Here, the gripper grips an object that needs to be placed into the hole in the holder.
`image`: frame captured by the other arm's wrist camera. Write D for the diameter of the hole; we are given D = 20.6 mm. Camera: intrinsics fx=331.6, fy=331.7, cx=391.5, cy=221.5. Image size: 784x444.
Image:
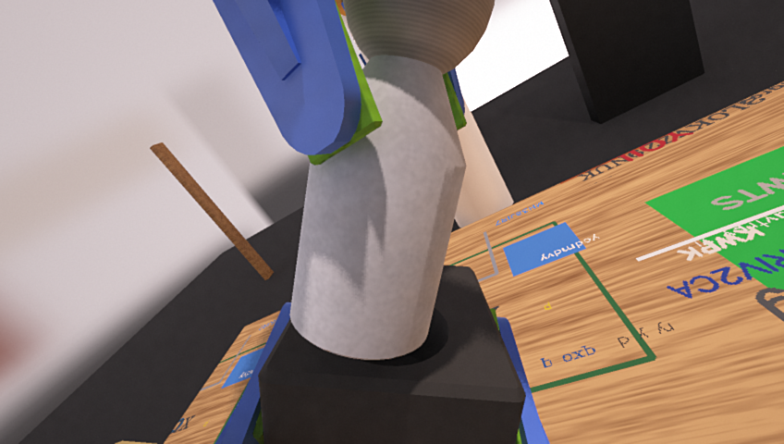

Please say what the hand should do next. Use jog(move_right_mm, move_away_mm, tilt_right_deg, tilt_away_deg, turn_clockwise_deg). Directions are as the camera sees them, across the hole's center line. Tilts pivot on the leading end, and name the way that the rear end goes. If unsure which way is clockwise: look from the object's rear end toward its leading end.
jog(4.9, 7.1, -8, -6, 0)
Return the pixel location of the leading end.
(360, 318)
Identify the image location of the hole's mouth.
(390, 323)
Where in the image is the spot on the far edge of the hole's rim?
(389, 293)
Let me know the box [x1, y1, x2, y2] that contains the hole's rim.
[331, 293, 449, 366]
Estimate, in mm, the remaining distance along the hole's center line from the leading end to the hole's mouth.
6 mm
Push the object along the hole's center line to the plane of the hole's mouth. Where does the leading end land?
(359, 350)
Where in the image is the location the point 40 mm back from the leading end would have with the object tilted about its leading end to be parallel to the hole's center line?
(367, 13)
